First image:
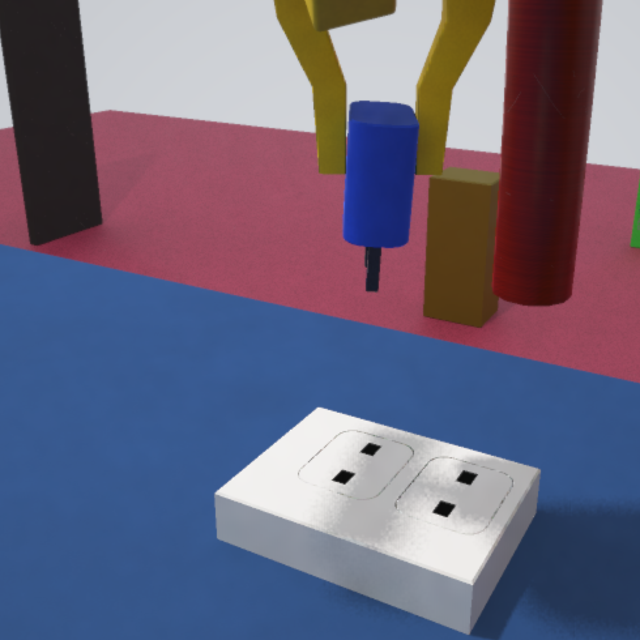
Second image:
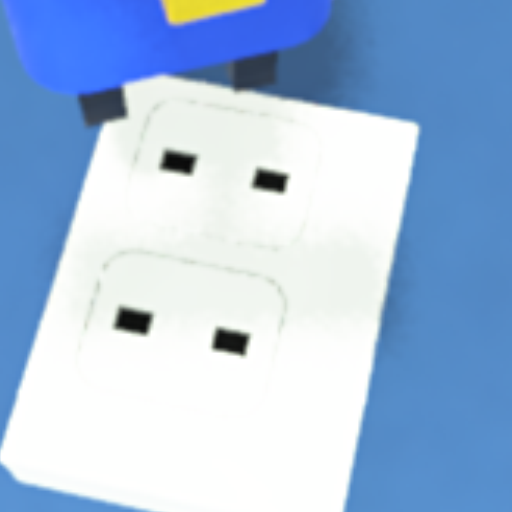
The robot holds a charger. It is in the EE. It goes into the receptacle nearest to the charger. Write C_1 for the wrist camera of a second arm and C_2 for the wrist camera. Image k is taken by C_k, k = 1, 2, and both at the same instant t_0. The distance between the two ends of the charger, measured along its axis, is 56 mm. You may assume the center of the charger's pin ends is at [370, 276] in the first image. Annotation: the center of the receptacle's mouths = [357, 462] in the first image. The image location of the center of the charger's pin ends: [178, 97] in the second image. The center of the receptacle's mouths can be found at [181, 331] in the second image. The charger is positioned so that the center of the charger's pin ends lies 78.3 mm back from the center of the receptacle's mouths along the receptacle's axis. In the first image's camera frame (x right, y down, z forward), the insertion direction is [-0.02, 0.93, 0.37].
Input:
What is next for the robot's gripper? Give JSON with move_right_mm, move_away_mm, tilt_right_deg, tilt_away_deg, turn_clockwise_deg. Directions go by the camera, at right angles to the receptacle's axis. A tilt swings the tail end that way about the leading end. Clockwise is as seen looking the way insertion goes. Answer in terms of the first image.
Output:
{"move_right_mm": -3.8, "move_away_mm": 5.8, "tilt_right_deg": -3, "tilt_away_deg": 2, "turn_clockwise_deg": 29}
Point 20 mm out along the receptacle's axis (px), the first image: [358, 417]
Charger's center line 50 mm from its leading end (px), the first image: [381, 130]
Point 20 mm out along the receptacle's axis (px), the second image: [175, 294]
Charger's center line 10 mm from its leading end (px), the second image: [174, 49]
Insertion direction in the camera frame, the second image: [0.00, 0.32, 0.95]
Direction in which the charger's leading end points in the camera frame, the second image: [-0.02, 0.37, 0.93]
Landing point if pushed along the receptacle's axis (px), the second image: [203, 309]
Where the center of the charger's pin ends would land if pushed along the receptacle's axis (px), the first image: [367, 471]

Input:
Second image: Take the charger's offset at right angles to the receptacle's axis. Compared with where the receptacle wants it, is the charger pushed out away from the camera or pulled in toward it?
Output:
Pushed out

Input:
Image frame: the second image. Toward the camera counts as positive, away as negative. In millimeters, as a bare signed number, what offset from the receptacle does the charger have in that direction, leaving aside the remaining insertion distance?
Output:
-4
